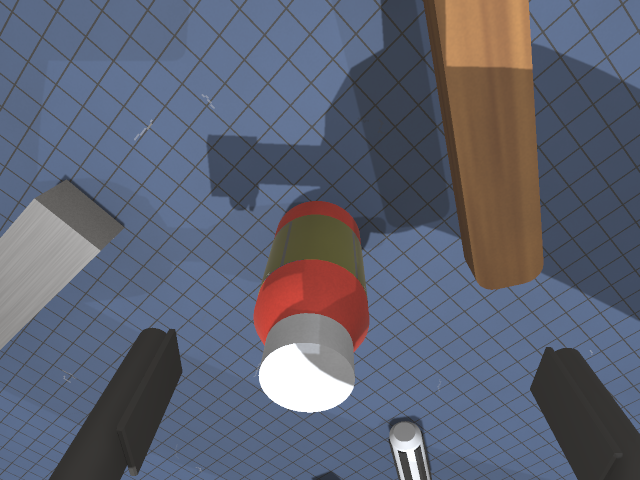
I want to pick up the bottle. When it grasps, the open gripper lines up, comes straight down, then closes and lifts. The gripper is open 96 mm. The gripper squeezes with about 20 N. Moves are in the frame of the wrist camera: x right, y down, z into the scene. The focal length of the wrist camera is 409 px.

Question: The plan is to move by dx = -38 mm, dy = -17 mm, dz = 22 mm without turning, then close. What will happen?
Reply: It slips out as the fingers close.
